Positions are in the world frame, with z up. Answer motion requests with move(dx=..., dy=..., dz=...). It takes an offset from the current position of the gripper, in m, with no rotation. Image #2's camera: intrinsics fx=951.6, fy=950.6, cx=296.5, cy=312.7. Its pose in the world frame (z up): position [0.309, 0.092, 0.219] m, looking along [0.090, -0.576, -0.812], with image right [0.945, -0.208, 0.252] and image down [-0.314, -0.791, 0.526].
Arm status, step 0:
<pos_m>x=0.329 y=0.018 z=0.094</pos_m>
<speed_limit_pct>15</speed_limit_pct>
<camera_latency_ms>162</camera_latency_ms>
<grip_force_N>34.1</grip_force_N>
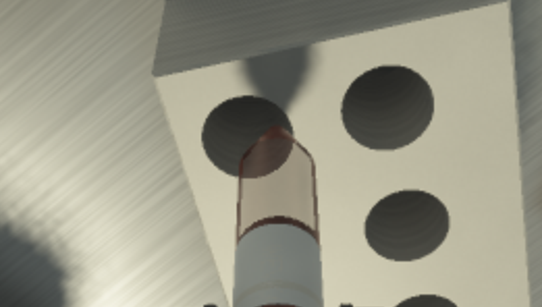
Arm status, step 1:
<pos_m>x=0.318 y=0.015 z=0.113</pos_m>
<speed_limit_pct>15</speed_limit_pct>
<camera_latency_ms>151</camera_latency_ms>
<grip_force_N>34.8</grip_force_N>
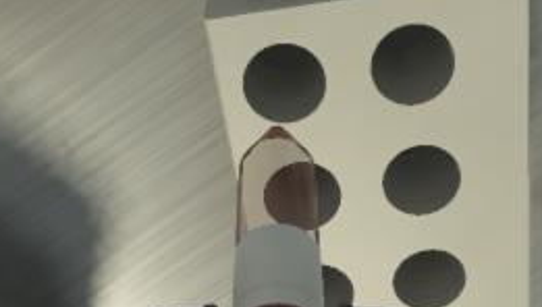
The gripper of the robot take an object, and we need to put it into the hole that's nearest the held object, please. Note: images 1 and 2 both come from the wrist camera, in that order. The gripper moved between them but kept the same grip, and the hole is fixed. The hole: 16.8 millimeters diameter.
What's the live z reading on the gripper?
0.113 m
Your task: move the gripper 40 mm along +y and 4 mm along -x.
move(dx=-0.004, dy=0.040, dz=0.000)
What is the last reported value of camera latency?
151 ms
